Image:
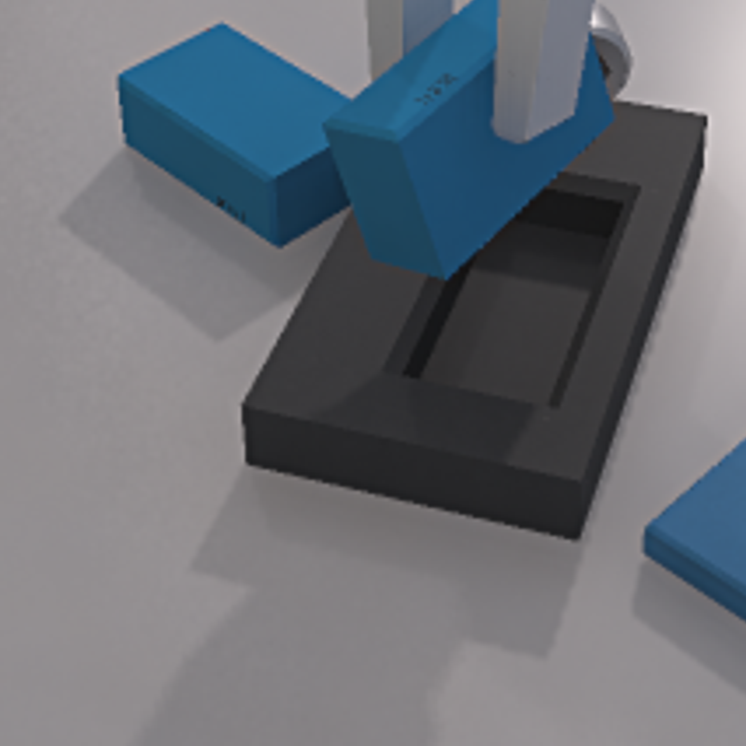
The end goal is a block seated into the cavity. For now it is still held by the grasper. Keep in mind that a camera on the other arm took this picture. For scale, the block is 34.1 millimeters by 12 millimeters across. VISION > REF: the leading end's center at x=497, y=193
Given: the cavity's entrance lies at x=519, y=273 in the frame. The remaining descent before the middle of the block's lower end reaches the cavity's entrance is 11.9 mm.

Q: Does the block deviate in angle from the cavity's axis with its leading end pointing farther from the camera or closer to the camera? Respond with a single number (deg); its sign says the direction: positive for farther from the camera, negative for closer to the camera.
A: -5

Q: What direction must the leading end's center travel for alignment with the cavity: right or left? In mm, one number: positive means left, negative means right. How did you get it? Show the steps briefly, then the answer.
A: Leading end at x=497, y=193, cavity at x=519, y=273
Gap along the axis ≈ 11.9 mm
Pushed straight in, it lands at x=497, y=267
Its miss has a component of 21.7 px left
Scale that way ≈ 8.03 px/mm
Offset = 21.7 / 8.03 = 2.7 mm
Answer: -2.7

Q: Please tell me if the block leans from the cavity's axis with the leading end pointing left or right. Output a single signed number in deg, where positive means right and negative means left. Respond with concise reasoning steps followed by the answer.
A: Leading end at x=497, y=193
20 mm back along its center line: x=452, y=53
If it were straight, that would be at x=498, y=56
The difference has a component of 46.3 px left
At about 8.6 px/mm, that's 46.3 / 8.6 = 5.4 mm
Its upper end leans asin(5.4 / 20) = 16° that way, so its leading end points right
Answer: 16

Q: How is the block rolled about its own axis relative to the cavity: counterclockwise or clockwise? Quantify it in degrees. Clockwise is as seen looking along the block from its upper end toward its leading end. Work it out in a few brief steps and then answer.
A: Across its leading end, its midline runs from x=414, y=270 to x=575, y=120
Matched to the cavity, that would run from x=458, y=275 to x=533, y=119
So it's rolled about 22° clockwise
Answer: clockwise, 22 degrees

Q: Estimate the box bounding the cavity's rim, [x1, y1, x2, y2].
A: [401, 167, 625, 395]

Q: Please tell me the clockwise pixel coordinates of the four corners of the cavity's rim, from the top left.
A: x=494, y=167, x=625, y=191, x=547, y=395, x=401, y=364

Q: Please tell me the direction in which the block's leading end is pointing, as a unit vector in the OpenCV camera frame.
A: [0.29, 0.84, 0.45]
